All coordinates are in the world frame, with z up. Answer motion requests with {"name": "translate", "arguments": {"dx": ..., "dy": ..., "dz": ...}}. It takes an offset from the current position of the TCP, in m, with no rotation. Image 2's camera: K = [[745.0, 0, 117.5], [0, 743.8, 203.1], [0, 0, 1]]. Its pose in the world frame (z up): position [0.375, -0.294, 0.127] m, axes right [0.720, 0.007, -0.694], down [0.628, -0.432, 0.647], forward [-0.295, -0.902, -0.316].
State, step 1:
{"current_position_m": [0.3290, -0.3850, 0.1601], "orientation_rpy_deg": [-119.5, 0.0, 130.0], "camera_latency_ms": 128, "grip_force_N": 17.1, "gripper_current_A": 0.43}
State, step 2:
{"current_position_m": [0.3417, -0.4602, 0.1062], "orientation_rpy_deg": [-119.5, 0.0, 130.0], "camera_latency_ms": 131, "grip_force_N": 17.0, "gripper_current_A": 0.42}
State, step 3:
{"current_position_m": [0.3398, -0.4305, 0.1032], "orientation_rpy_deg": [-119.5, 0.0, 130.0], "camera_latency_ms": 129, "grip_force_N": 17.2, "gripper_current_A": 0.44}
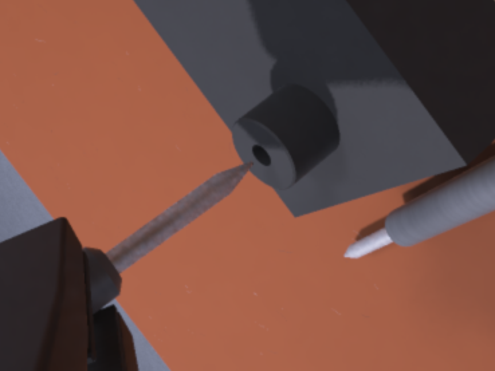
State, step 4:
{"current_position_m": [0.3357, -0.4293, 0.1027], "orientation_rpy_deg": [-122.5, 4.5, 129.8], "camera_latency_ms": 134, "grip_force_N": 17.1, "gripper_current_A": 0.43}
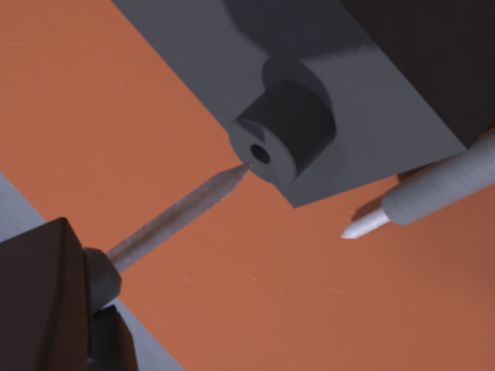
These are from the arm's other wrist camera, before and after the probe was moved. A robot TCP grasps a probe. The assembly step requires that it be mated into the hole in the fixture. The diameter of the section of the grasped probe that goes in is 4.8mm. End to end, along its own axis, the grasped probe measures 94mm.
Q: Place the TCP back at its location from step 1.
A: {"name": "translate", "arguments": {"dx": -0.0067, "dy": 0.0443, "dz": 0.0574}}
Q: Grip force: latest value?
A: 17.1 N
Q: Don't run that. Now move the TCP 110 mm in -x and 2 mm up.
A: {"name": "translate", "arguments": {"dx": -0.1100, "dy": 0.0000, "dz": 0.0020}}
